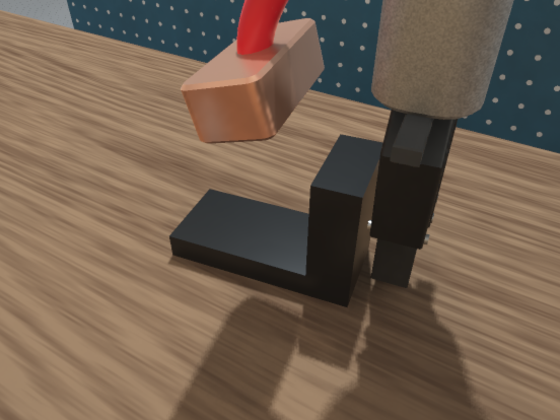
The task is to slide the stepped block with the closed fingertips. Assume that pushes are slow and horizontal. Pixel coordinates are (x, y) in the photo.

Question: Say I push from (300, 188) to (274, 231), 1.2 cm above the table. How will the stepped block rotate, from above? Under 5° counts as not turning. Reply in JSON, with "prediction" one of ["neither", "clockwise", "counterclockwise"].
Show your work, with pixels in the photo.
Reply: In the photo, it goes mostly down.
The center of mass is at (303, 228). Projected to the push's height, it's at (302, 244).
The push's line passes left of the center of mass.
Pushing down, left of the center of mass, turns it counterclockwise.
Answer: {"prediction": "counterclockwise"}
